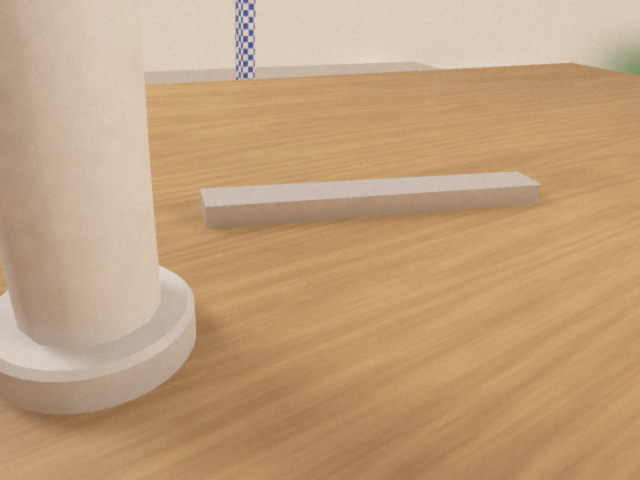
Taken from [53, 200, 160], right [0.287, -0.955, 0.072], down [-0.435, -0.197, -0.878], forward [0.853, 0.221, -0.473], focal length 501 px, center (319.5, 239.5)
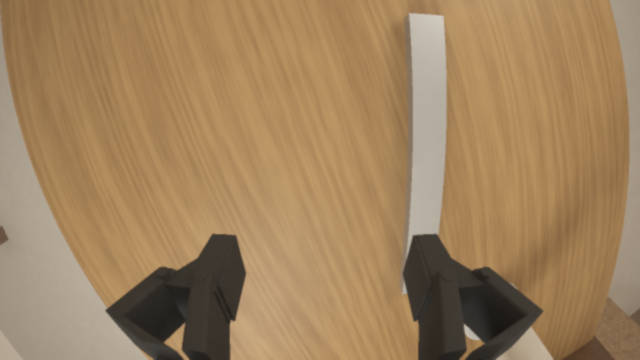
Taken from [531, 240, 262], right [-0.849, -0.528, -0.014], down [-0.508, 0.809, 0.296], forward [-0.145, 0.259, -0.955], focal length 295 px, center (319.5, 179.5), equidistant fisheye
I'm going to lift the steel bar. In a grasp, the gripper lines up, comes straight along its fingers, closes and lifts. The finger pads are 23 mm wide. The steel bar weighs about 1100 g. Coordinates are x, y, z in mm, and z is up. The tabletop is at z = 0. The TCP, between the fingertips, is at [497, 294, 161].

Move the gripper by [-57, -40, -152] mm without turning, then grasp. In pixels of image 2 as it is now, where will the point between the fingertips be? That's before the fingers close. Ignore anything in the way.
[401, 159]

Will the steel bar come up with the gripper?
No.

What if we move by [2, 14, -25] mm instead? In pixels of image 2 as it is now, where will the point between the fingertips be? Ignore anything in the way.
[306, 248]

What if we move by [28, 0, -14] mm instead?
[269, 210]
